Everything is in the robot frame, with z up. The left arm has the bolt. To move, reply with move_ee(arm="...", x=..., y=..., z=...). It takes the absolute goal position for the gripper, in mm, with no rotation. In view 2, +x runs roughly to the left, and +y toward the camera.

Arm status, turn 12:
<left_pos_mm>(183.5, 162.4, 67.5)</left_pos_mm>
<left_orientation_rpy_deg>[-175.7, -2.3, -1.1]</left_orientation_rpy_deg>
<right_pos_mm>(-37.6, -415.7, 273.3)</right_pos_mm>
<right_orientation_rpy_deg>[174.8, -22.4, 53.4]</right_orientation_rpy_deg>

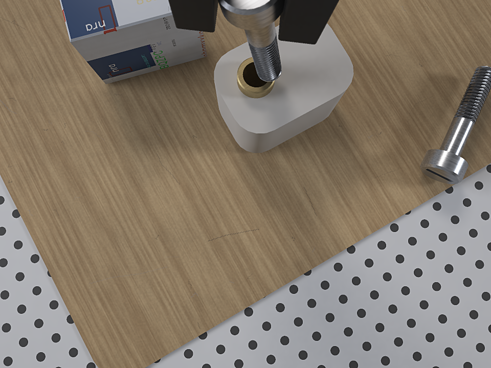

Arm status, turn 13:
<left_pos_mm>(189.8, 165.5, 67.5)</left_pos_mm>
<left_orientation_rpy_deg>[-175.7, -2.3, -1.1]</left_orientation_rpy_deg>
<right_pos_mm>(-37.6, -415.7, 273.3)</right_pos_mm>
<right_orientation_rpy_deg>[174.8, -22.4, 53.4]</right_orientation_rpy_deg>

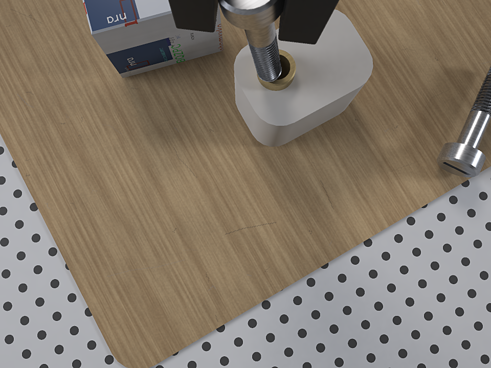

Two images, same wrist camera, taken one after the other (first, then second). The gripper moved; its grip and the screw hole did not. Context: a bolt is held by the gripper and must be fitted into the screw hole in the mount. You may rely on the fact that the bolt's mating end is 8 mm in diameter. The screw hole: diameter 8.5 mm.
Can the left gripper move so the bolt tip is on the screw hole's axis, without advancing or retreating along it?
move_ee(arm="left", x=187.5, y=163.8, z=67.5)

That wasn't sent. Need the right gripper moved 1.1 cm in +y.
move_ee(arm="right", x=-37.6, y=-404.7, z=273.3)
